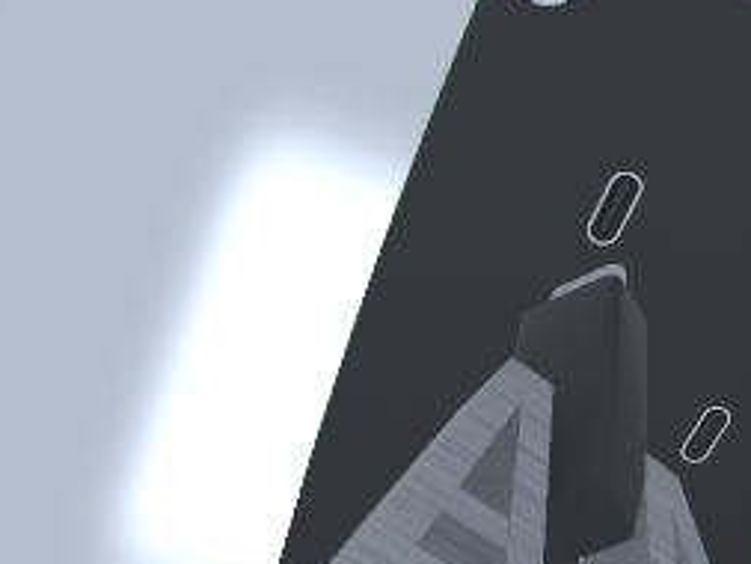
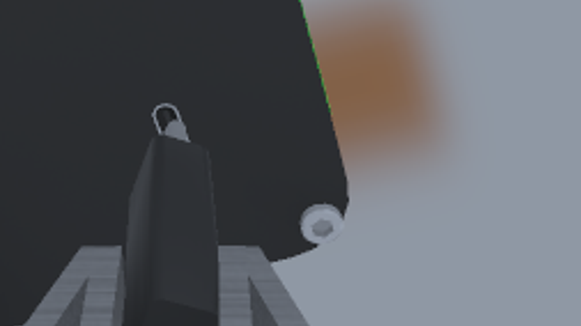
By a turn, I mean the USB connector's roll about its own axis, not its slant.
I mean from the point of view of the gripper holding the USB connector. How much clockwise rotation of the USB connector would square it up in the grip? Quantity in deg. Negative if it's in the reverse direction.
-20
